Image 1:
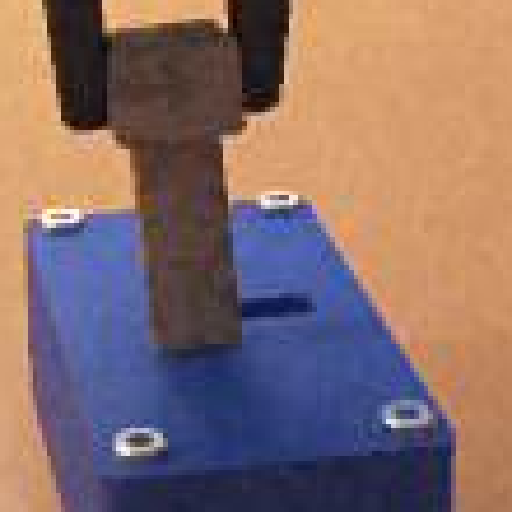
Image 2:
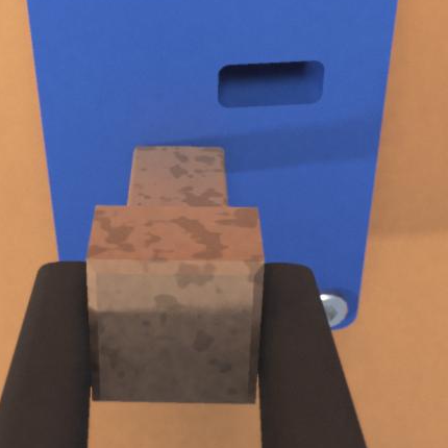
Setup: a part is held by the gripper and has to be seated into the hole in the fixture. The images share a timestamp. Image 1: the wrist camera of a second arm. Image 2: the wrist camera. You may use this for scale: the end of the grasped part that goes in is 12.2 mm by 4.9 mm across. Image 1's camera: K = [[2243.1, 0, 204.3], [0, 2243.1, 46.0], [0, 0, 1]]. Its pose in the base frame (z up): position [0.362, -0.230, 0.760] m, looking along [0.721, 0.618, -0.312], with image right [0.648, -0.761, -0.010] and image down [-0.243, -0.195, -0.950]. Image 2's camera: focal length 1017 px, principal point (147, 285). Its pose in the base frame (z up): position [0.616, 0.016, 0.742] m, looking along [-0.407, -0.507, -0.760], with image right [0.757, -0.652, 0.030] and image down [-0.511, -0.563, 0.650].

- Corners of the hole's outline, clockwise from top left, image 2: (218, 65), (325, 59), (321, 103), (217, 108)
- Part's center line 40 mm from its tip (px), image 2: (174, 323)
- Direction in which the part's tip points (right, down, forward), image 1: [0.10, 0.98, 0.16]
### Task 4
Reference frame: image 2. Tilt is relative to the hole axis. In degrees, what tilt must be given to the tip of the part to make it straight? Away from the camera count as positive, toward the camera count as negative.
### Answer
-10°
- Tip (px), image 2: (178, 163)
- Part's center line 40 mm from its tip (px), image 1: (165, 54)
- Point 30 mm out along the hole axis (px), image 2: (304, 224)
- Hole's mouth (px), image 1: (265, 307)
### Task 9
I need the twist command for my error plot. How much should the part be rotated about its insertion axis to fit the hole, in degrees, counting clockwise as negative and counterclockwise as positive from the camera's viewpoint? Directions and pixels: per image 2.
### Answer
2°
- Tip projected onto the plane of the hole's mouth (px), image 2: (178, 159)
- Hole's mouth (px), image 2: (270, 84)
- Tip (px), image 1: (196, 342)
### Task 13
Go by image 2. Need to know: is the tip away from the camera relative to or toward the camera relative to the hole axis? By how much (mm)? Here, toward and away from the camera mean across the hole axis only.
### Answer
Away, 9 mm
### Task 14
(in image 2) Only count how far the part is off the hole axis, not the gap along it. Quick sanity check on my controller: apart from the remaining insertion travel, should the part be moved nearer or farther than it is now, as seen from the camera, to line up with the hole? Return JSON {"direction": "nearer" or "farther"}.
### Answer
{"direction": "nearer"}
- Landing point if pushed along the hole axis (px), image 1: (196, 348)
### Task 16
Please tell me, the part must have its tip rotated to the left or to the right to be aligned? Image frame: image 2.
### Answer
To the left.
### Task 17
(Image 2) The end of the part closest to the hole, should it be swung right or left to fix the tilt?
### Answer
It should be swung left.
